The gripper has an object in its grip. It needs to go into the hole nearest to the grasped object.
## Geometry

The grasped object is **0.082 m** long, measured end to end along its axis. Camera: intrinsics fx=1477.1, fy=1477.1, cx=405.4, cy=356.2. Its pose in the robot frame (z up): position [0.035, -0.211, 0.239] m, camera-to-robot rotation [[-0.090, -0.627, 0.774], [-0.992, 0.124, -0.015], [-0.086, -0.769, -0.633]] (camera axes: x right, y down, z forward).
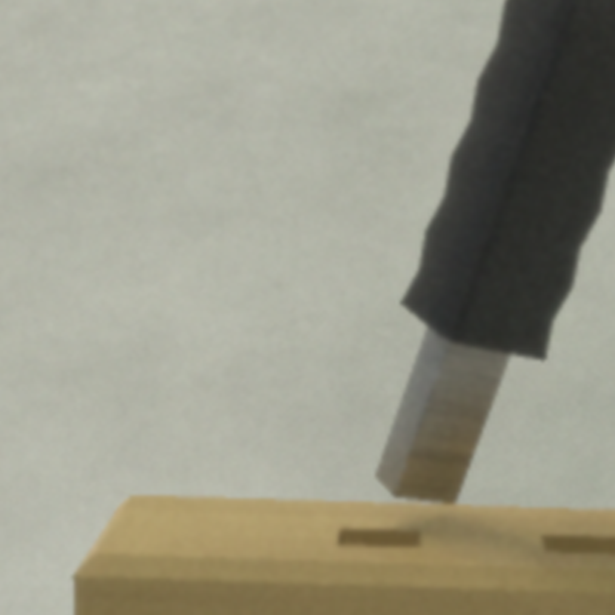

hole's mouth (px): (379, 537)
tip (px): (414, 491)
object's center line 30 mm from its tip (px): (545, 128)
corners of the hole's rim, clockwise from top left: (339, 527), (420, 530), (420, 548), (336, 545)
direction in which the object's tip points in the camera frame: [-0.32, 0.91, 0.25]
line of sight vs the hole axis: 71°
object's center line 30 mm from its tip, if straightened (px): (426, 105)
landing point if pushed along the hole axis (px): (414, 521)

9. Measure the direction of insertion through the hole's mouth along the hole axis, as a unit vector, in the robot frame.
[-0.44, 0.14, -0.88]

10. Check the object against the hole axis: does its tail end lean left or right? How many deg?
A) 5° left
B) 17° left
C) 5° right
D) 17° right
D

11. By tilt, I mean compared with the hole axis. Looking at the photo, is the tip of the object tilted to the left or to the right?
To the left.

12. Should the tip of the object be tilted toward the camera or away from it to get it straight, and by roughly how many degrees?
Toward the camera, 3°

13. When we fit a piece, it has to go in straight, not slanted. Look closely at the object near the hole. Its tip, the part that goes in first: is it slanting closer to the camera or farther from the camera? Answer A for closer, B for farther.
B

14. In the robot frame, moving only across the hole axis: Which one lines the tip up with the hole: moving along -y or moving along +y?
+y

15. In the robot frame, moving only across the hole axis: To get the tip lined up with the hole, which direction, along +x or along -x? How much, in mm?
-x, 3 mm

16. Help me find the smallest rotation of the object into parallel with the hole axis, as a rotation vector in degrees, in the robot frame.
[-15, 4, 8]

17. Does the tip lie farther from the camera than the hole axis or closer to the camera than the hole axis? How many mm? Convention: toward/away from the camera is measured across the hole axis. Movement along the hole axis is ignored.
farther, 4 mm

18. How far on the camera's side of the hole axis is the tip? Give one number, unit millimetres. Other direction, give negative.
-4

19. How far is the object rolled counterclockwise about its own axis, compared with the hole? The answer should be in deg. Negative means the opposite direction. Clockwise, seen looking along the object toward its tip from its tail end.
28

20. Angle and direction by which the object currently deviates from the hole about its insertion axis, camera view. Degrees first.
28° counterclockwise
